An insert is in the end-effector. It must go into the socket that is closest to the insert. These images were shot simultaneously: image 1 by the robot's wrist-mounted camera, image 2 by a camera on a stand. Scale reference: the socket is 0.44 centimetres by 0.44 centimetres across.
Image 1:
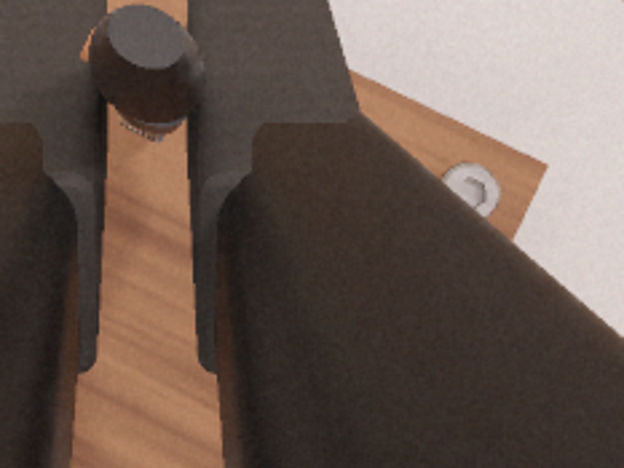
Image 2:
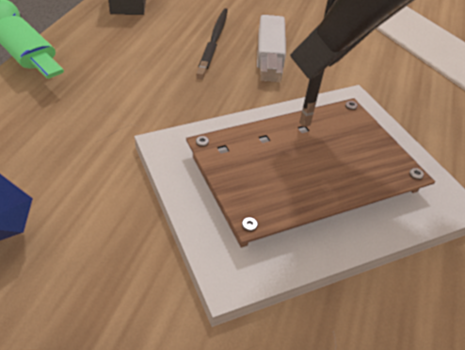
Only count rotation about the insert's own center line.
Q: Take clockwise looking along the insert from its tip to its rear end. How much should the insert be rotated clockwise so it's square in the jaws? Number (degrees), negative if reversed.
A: 26.3
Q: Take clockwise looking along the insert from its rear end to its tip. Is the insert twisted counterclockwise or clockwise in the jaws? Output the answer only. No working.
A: clockwise
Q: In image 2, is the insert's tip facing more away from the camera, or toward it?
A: away
